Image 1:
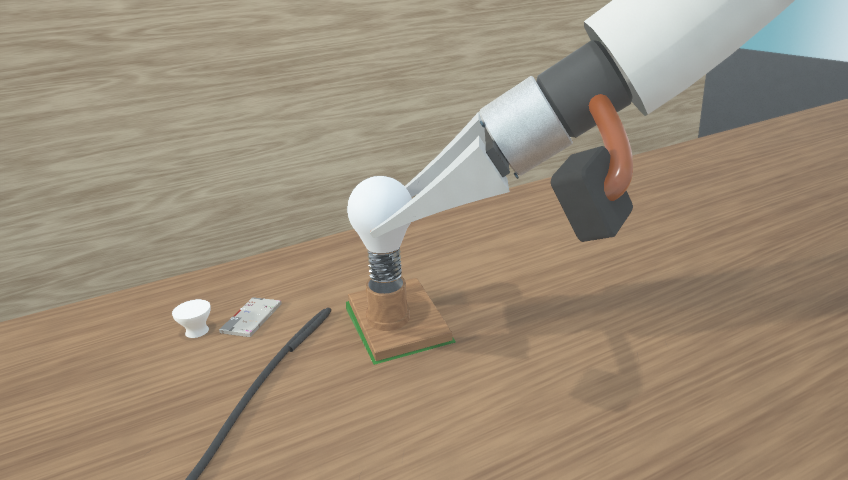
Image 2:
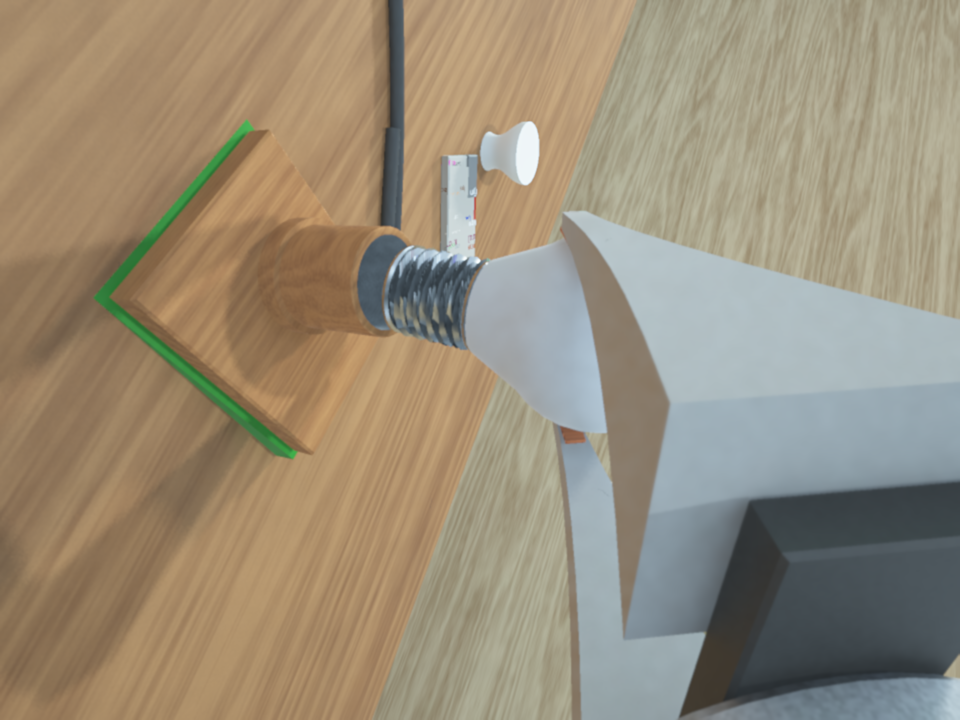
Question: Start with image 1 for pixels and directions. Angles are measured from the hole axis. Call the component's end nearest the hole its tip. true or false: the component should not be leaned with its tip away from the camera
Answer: false

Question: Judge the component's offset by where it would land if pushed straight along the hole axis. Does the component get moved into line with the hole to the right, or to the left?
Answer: left

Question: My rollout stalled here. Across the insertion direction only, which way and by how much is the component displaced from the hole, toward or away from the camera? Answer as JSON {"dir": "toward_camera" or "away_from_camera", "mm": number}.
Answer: {"dir": "away_from_camera", "mm": 1}

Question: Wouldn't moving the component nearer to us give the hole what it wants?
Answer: Yes

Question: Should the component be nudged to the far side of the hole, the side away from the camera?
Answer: No
